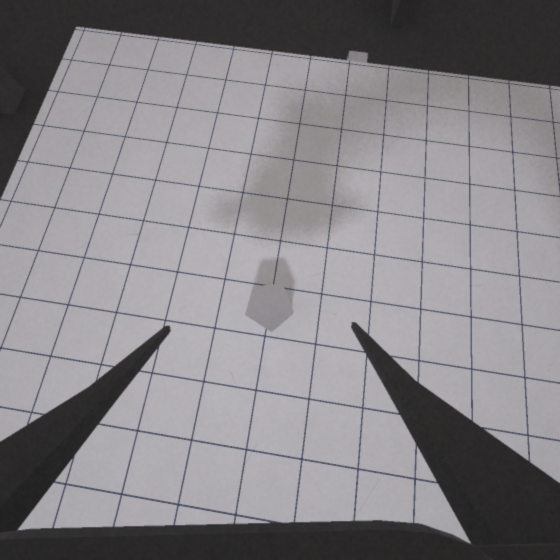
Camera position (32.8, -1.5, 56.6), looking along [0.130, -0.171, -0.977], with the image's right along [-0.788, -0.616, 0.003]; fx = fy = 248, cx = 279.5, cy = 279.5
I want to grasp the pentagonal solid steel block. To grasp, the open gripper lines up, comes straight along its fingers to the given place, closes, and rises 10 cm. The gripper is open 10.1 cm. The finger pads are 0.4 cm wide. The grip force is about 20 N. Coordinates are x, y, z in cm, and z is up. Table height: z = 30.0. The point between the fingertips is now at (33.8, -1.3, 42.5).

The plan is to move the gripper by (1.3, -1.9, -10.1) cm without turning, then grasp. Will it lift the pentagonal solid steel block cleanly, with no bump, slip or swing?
Yes.

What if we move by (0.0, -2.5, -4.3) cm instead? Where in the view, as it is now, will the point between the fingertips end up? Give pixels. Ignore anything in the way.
(286, 301)

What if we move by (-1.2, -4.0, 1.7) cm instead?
(326, 277)

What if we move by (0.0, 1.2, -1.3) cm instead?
(250, 342)

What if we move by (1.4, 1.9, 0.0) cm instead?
(220, 337)
